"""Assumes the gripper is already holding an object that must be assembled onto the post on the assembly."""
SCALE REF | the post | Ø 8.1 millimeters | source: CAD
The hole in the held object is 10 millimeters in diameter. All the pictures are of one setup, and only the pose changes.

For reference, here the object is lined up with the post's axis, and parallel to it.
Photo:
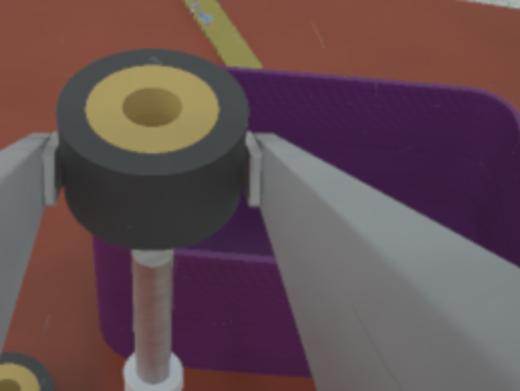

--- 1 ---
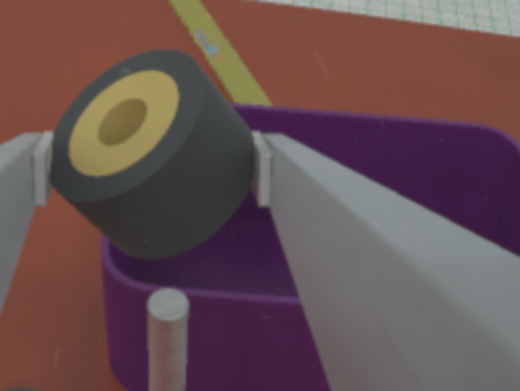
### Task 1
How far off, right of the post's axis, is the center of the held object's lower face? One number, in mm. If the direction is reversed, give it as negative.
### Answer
2
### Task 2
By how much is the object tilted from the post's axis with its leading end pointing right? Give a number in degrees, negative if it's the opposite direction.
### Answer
32

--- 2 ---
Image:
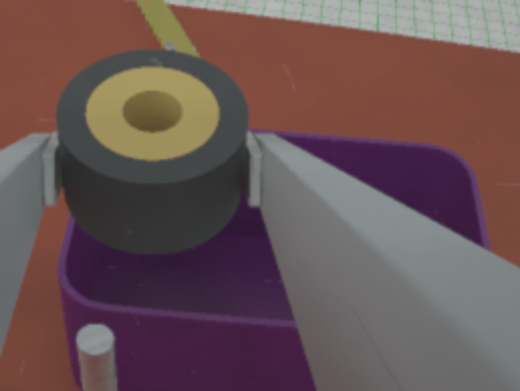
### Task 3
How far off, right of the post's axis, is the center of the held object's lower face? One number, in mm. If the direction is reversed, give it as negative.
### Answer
13
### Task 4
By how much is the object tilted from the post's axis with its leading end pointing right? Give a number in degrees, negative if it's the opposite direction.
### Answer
0

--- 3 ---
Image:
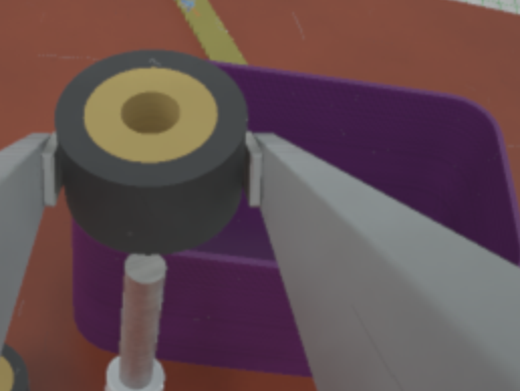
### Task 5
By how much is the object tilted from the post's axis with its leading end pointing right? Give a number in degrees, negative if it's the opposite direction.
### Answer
5

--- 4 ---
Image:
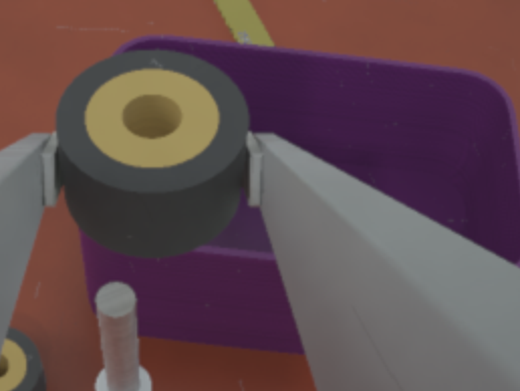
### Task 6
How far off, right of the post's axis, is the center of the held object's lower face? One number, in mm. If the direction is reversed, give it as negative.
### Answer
8
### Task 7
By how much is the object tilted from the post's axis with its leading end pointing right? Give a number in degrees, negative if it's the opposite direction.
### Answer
0

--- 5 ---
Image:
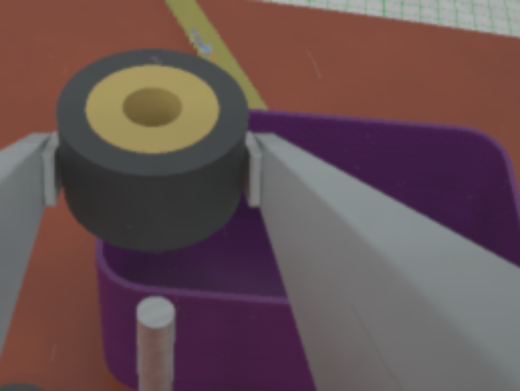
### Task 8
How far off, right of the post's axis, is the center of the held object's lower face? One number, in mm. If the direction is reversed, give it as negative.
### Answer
-1
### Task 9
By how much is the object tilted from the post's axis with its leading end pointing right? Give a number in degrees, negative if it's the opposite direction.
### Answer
0

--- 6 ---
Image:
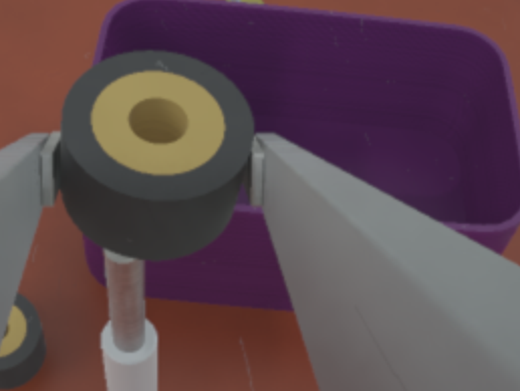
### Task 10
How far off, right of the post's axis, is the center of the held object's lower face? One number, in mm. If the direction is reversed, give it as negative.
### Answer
5
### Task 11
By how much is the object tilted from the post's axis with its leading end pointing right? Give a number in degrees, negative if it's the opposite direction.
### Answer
-5

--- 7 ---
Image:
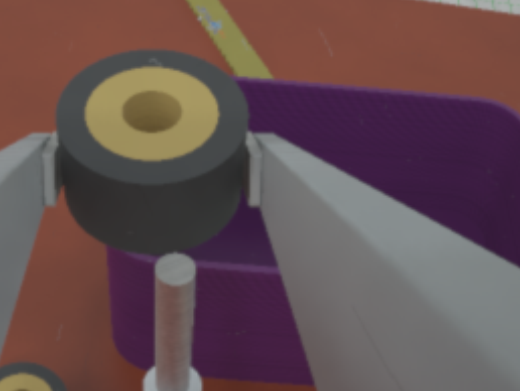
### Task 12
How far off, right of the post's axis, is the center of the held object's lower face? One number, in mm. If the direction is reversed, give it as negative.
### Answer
-5
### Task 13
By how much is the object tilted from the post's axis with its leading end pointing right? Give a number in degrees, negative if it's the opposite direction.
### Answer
0
